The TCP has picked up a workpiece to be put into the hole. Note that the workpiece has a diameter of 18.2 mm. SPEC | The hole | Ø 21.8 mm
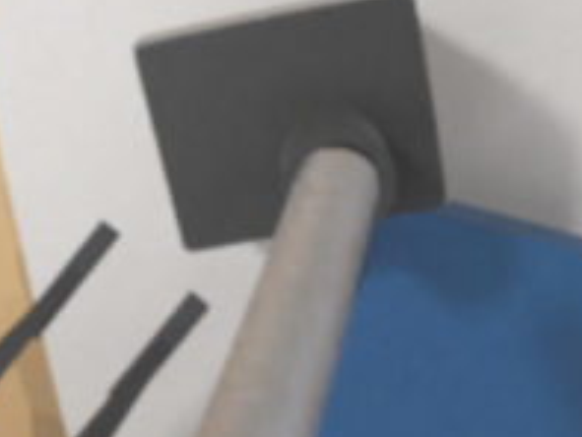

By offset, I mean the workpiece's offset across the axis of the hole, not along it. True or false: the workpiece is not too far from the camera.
True
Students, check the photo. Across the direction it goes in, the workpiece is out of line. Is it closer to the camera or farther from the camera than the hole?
Closer
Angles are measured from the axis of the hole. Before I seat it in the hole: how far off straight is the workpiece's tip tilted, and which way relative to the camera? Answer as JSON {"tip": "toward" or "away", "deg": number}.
{"tip": "toward", "deg": 13}
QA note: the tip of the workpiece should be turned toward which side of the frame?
Left
